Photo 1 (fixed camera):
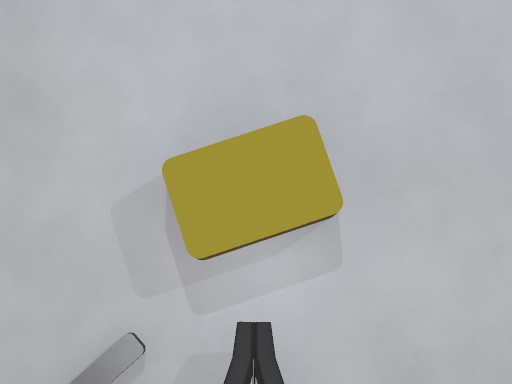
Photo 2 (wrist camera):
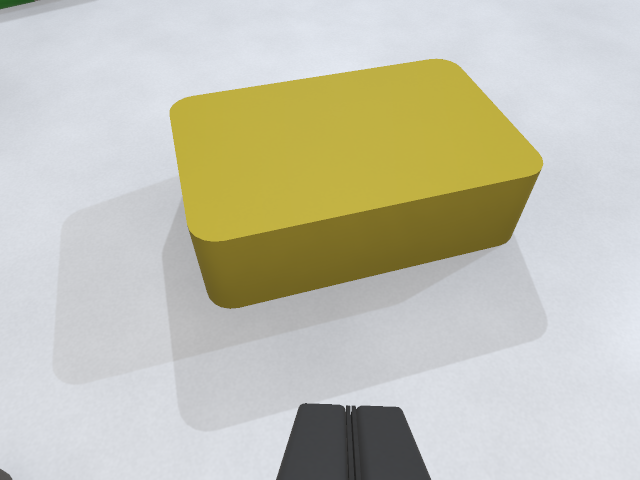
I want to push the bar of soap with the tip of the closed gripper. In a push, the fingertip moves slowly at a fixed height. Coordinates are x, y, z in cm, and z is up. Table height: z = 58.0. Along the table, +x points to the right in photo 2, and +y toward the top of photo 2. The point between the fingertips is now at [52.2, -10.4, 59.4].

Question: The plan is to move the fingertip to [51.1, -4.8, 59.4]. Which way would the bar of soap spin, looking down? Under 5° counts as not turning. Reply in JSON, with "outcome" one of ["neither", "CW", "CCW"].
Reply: {"outcome": "CW"}

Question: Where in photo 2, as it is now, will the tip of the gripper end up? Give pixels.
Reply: [291, 216]

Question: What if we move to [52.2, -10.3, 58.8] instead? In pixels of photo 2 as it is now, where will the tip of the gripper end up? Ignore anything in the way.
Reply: [346, 461]

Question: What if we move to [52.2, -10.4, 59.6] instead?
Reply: [349, 453]
